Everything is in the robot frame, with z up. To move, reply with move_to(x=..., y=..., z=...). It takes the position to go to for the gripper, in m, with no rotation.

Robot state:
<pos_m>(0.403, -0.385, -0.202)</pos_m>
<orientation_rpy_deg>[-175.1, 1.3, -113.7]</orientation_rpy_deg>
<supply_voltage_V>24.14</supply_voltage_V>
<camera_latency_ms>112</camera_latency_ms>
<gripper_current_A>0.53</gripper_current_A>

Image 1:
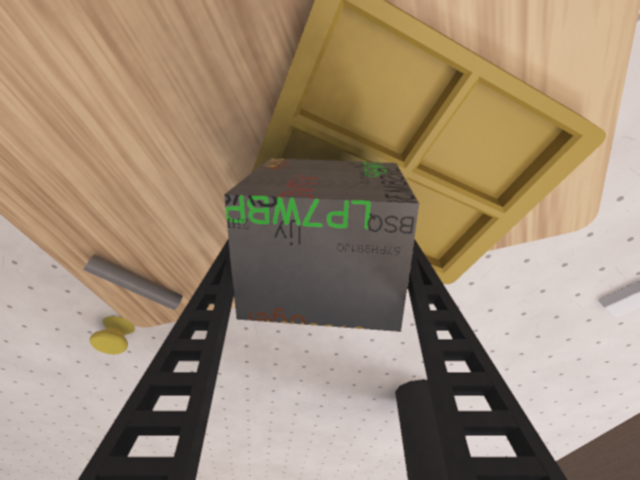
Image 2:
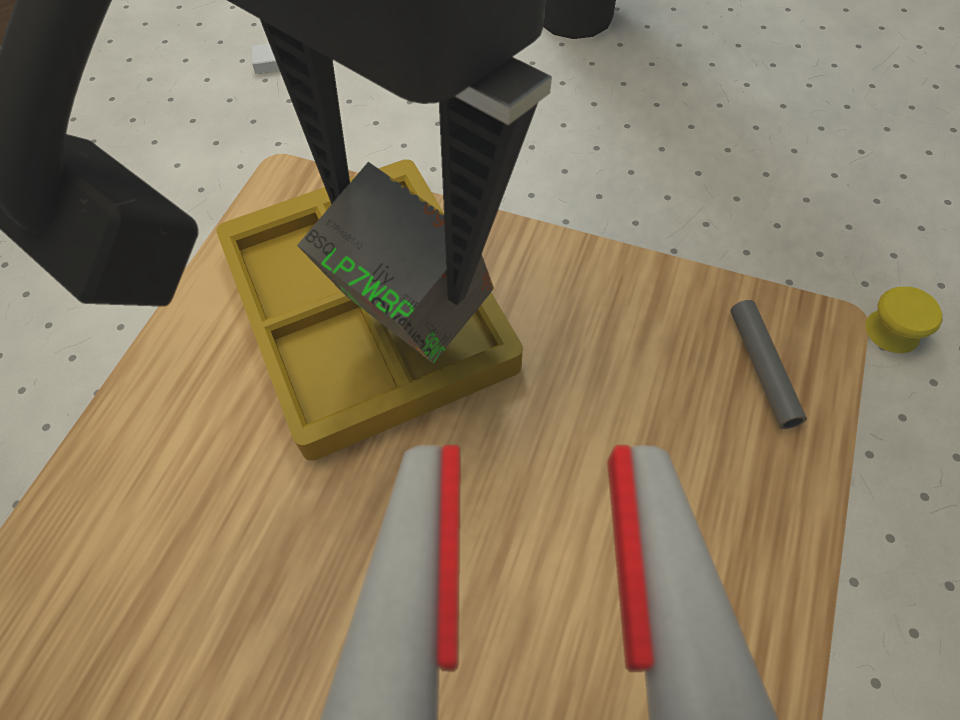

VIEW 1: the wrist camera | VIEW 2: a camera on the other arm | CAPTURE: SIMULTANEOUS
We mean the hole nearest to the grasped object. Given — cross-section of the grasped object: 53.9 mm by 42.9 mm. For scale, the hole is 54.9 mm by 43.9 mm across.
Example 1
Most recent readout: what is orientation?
[-175.1, 1.3, -113.7]
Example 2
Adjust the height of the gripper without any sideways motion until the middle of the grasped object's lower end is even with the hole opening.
move_to(x=0.403, y=-0.385, z=-0.225)
